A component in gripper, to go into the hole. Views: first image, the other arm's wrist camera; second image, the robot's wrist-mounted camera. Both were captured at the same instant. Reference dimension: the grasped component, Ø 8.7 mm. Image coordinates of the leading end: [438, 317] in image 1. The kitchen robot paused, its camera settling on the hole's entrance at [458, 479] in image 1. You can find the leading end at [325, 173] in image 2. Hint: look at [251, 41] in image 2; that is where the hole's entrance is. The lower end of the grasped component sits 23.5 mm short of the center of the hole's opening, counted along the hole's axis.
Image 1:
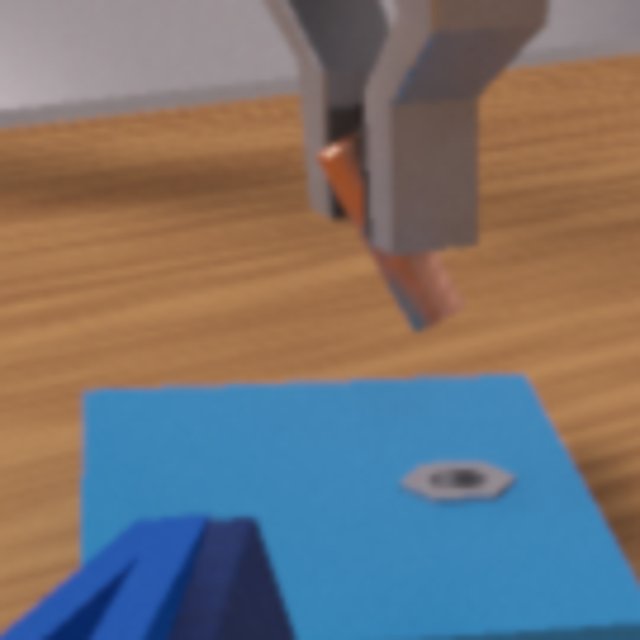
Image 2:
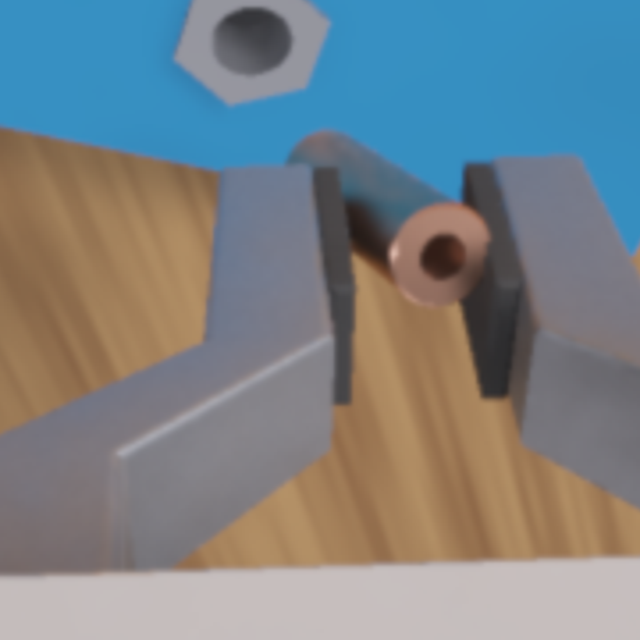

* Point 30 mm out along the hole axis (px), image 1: [453, 285]
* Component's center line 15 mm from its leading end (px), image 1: [389, 227]
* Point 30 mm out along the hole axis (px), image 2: [267, 216]
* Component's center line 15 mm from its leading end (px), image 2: [381, 213]
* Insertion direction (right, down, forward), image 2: [-0.01, -0.62, 0.78]
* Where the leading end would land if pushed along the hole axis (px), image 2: [307, 41]
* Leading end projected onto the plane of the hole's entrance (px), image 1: [442, 466]
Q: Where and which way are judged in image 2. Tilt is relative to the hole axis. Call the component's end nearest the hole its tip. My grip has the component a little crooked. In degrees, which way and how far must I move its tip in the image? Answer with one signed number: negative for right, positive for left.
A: -16.4°
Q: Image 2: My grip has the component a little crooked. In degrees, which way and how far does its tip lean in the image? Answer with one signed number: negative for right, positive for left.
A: 16.4°
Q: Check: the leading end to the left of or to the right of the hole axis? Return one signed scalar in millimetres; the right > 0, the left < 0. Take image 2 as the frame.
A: 6
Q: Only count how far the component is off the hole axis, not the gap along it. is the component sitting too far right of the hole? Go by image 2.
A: yes
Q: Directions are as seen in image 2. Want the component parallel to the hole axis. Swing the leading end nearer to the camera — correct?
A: Yes
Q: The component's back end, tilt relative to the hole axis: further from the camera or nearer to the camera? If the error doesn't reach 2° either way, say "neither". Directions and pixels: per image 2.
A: Nearer
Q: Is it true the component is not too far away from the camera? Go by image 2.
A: No
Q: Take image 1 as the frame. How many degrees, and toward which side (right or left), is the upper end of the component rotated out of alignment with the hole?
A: 26.8° to the left
